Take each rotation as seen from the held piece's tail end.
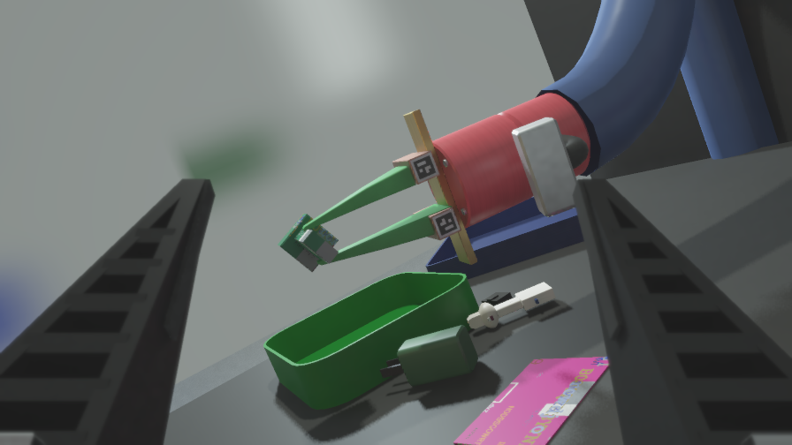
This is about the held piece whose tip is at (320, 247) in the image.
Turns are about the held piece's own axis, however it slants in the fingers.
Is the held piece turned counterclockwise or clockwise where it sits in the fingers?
clockwise

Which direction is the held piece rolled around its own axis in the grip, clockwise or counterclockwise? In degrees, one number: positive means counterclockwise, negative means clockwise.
-27
